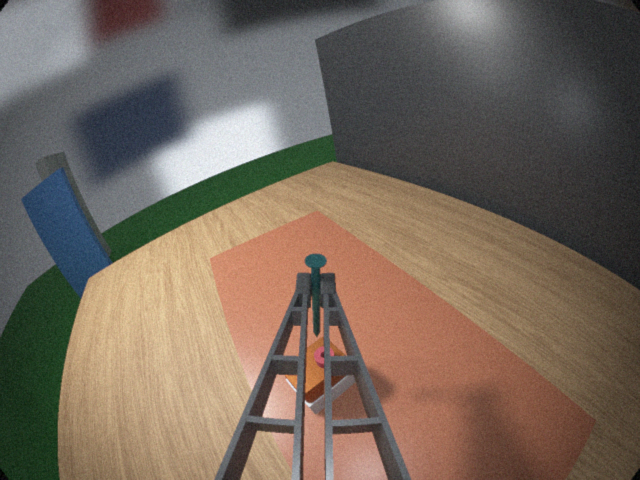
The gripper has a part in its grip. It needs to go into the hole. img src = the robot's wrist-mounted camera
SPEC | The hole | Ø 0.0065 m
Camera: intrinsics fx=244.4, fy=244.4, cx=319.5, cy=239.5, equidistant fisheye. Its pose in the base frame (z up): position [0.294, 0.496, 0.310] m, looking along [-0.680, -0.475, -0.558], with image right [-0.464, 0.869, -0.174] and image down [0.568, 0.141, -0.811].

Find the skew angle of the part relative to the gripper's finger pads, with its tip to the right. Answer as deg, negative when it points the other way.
0
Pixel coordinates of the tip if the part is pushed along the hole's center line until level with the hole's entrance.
[323, 354]
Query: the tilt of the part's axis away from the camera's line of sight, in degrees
33
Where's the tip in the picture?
[316, 337]
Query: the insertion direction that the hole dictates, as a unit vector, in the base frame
[0.00, 0.00, -1.00]
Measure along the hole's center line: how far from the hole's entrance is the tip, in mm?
31.1 mm
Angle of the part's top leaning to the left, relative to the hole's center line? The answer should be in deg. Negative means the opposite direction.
-10
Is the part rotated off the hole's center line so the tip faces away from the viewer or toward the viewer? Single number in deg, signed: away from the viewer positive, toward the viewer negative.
3
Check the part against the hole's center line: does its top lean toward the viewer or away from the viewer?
toward
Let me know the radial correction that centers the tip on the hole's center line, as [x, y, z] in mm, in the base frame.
[-0.2, 0.5, 0.0]
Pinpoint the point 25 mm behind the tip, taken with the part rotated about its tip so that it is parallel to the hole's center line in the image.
[310, 318]
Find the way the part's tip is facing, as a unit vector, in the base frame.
[0.08, -0.15, -0.98]
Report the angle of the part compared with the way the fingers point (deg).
90
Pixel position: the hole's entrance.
[323, 354]
